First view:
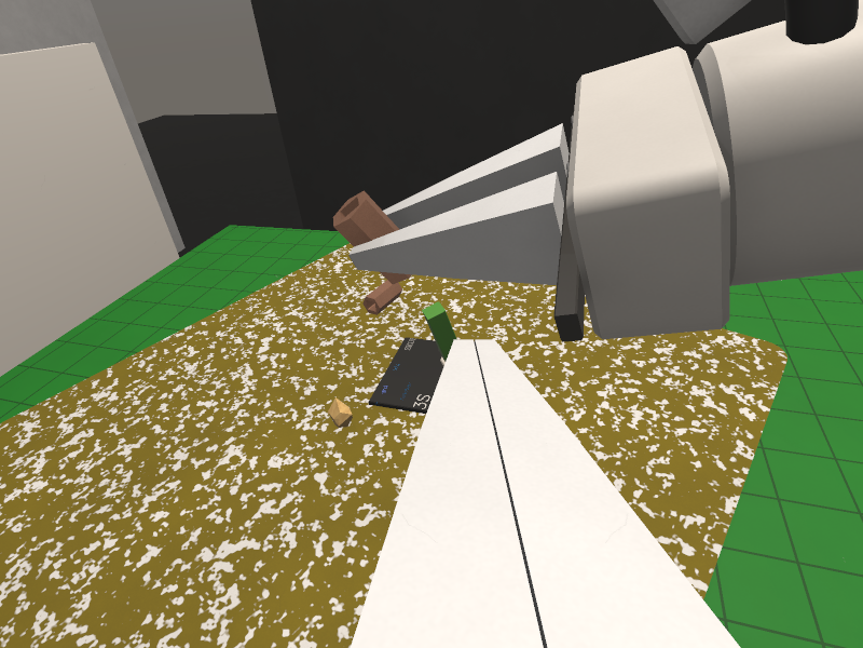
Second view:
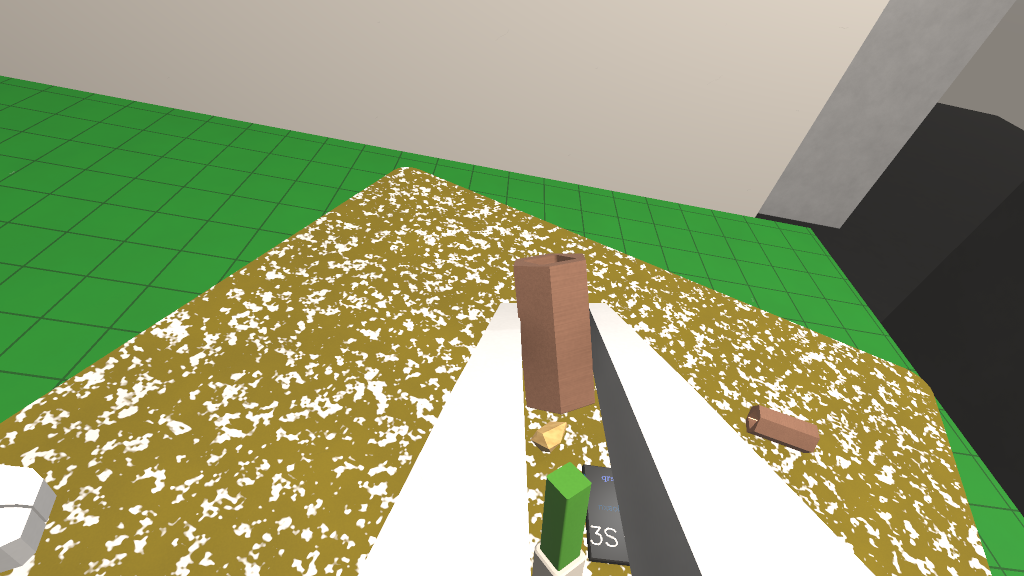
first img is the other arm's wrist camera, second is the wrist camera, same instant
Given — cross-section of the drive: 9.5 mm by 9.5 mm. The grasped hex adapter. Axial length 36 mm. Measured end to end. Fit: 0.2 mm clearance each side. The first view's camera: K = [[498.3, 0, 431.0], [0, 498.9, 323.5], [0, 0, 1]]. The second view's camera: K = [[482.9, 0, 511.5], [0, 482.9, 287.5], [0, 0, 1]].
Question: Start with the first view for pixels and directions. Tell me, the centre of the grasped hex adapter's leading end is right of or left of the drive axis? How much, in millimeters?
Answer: left, 3.8 mm

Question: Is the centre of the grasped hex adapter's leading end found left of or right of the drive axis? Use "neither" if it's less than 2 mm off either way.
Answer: left

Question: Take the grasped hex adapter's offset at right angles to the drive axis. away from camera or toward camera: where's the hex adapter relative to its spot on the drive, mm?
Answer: toward camera, 3.1 mm

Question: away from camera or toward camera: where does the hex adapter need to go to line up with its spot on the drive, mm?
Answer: away from camera, 3.1 mm

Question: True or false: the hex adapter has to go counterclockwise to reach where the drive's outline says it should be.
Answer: True.

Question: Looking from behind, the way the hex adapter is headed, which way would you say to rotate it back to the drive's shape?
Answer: Counterclockwise.
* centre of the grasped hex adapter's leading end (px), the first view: (405, 267)
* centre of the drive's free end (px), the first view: (433, 310)
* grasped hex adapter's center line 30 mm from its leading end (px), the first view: (359, 219)
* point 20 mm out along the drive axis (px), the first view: (419, 277)
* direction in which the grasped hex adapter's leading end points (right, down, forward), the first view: [0.60, 0.59, 0.54]
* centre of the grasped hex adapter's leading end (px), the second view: (560, 397)
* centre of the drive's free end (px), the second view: (568, 479)
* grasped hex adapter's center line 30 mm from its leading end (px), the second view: (551, 284)
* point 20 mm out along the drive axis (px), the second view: (575, 429)
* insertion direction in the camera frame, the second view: [-0.03, 0.87, 0.49]
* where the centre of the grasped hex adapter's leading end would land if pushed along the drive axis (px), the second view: (552, 474)
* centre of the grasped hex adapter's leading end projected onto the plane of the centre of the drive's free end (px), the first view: (427, 317)

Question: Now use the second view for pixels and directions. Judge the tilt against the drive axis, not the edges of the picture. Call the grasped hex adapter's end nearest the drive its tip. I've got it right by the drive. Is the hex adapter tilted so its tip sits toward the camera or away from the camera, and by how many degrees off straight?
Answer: Tip toward the camera, 16°
